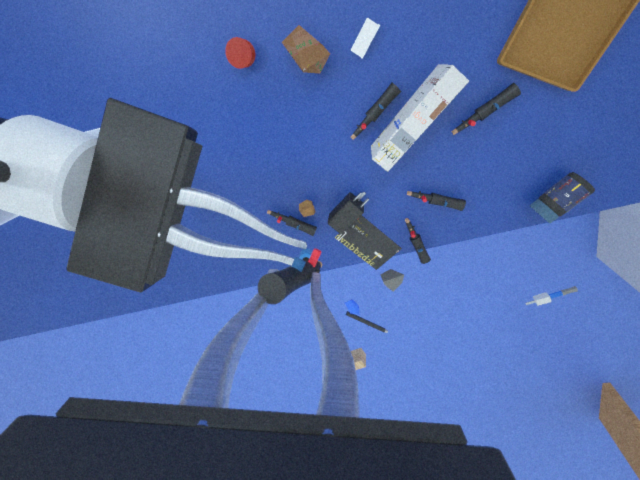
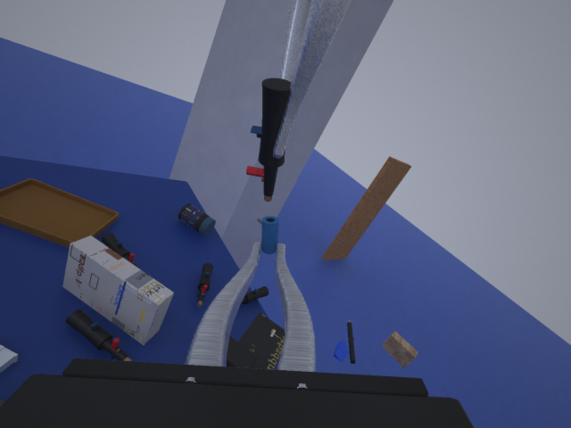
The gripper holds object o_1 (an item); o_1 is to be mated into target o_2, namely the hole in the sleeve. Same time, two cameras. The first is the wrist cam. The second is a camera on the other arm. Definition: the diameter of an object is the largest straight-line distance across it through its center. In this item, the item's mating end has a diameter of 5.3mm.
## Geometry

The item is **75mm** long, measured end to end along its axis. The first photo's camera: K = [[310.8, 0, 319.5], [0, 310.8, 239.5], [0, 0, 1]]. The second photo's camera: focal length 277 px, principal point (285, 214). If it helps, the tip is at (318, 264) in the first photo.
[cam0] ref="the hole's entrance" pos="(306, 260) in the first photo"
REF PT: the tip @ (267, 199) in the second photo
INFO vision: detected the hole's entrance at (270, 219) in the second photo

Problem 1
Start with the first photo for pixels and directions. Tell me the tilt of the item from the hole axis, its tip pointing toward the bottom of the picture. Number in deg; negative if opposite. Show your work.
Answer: Tip at (318, 264)
50 mm back along its center line: (291, 278)
If it were straight, that would be at (320, 283)
The difference has a component of 4.0 px toward the top of the picture
At about 1.73 px/mm, that's 4.0 / 1.73 = 2.3 mm
Its tail end leans asin(2.3 / 50) = 3° that way, so its tip points toward the bottom of the picture
So: 3

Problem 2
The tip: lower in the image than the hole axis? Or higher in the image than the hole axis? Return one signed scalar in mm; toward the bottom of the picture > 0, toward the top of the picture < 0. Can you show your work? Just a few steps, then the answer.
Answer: Tip at (318, 264), hole at (306, 260)
Gap along the axis ≈ 10.7 mm
Pushed straight in, it lands at (318, 261)
Its miss has a component of 0.6 px toward the bottom of the picture
Scale that way ≈ 1.3 px/mm
Offset = 0.6 / 1.3 = 0.5 mm
So: 0.5

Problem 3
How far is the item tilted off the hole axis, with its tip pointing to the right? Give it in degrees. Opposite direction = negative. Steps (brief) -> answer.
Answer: Tip at (318, 264)
50 mm back along its center line: (291, 278)
If it were straight, that would be at (320, 283)
The difference has a component of 28.8 px to the left
At about 1.78 px/mm, that's 28.8 / 1.78 = 16.2 mm
Its tail end leans asin(16.2 / 50) = 19° that way, so its tip points to the right
So: 19
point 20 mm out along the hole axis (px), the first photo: (305, 266)
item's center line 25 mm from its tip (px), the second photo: (270, 168)
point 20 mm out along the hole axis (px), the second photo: (271, 191)
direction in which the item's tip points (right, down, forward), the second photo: [-0.11, 0.70, 0.70]
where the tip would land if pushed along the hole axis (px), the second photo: (267, 213)
